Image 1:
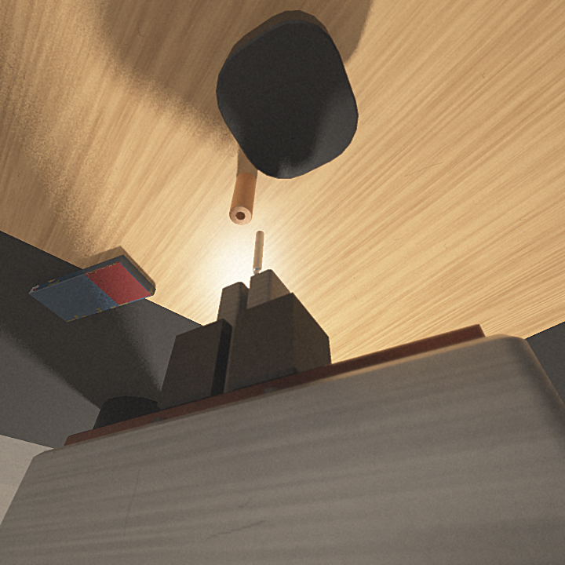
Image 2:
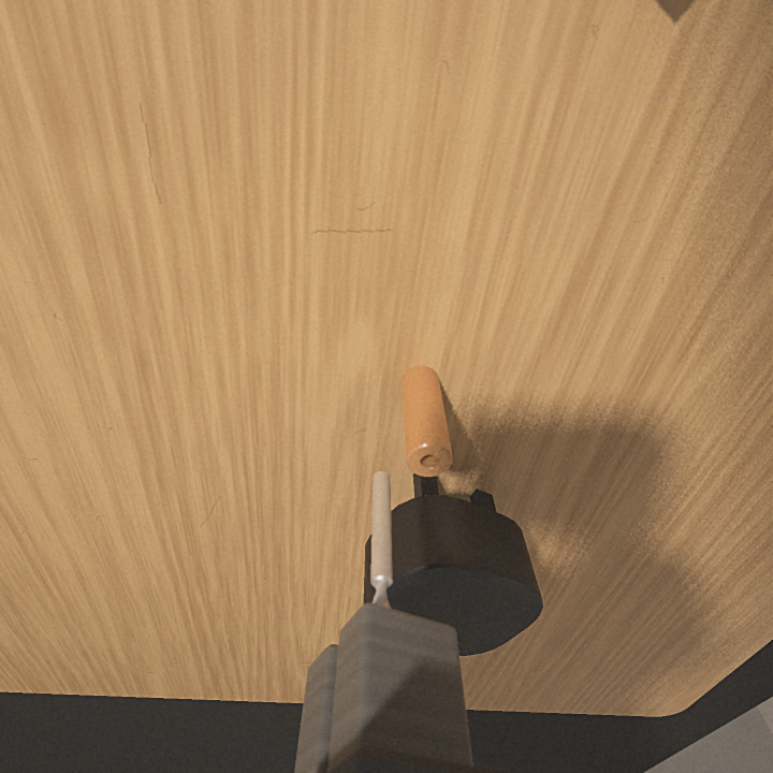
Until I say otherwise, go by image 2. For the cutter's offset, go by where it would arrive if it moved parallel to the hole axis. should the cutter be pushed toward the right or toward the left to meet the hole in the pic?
toward the right

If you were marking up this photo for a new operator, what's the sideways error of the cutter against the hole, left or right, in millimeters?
Left, 10.5 mm

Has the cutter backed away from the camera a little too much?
No
